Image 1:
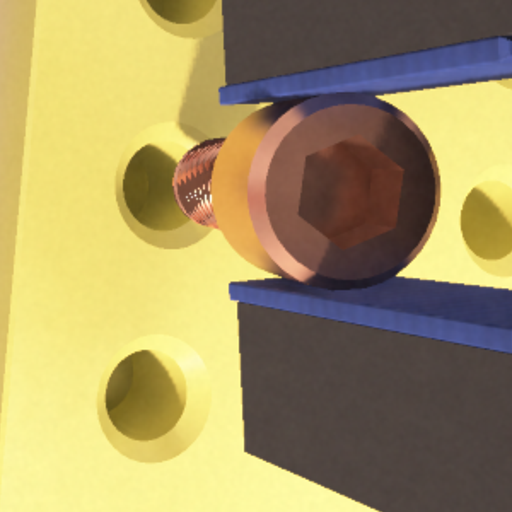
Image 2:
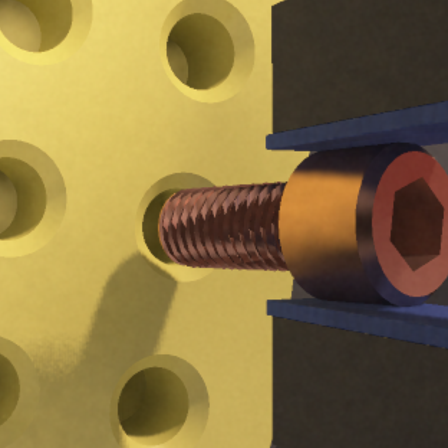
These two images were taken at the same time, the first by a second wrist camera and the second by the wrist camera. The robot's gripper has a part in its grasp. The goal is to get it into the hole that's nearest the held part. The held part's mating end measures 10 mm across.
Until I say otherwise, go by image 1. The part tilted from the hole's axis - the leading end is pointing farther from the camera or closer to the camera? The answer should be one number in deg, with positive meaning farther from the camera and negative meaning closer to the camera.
+14
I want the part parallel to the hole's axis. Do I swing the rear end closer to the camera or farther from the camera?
Farther
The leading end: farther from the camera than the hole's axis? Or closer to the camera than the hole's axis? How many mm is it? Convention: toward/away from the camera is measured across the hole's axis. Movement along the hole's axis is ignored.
Farther, 2.4 mm
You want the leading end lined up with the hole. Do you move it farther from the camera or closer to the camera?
Closer
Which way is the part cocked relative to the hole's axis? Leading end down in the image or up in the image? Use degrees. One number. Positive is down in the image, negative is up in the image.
-1
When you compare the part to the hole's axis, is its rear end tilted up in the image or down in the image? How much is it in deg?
Down, 1°
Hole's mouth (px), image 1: (172, 185)
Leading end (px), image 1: (215, 183)
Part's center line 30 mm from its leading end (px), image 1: (340, 191)
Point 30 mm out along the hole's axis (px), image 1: (354, 184)
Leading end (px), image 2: (186, 228)
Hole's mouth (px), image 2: (184, 227)
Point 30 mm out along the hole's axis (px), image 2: (330, 227)
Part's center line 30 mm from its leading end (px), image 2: (400, 224)
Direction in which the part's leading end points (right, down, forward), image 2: [-0.53, 0.02, 0.85]
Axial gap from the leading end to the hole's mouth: 5.0 mm
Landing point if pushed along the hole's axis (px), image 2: (168, 227)
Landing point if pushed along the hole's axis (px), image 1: (191, 183)
